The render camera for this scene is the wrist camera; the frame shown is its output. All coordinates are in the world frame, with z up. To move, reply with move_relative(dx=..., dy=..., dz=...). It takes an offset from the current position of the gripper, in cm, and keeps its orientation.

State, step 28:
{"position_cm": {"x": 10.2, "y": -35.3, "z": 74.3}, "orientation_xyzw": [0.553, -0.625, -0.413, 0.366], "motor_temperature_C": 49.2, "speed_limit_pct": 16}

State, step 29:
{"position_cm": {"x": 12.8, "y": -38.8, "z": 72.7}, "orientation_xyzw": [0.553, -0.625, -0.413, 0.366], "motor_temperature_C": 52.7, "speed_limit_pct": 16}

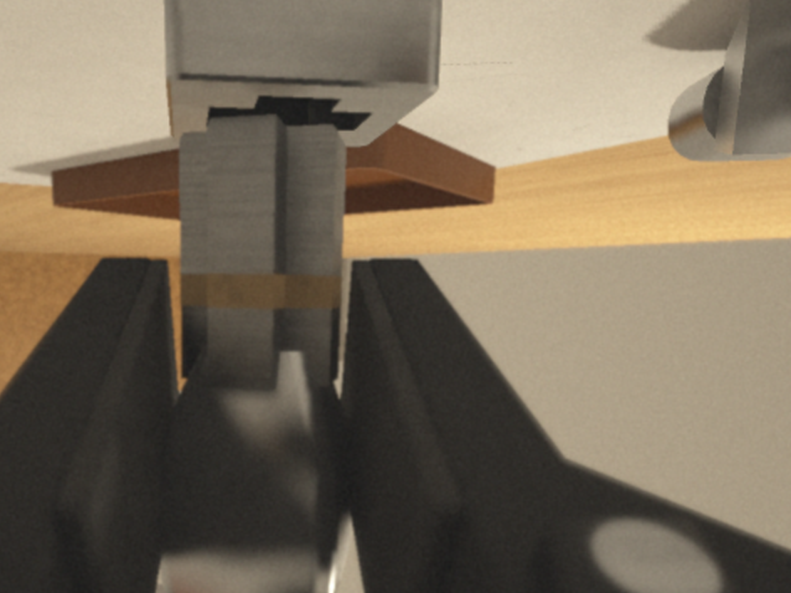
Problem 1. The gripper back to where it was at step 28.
move_relative(dx=-2.6, dy=3.5, dz=1.6)
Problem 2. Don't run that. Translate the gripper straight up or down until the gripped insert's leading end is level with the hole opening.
move_relative(dx=0.0, dy=0.0, dz=-0.3)
